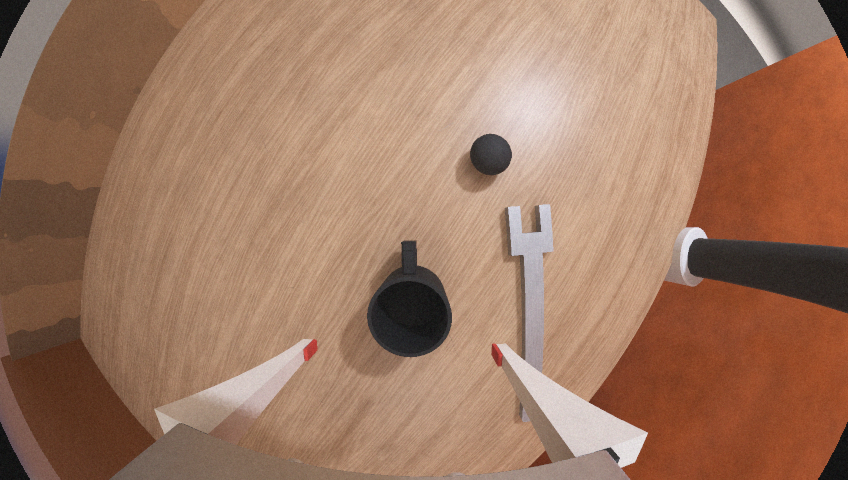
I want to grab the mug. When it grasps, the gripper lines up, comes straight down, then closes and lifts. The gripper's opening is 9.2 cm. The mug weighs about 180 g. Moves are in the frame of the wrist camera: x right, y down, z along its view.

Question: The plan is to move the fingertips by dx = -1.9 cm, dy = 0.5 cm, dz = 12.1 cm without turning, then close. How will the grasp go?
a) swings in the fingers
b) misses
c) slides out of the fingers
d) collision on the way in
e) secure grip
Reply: d

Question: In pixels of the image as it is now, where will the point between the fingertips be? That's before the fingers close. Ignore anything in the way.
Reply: (391, 305)

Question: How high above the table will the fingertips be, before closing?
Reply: 5.1 cm
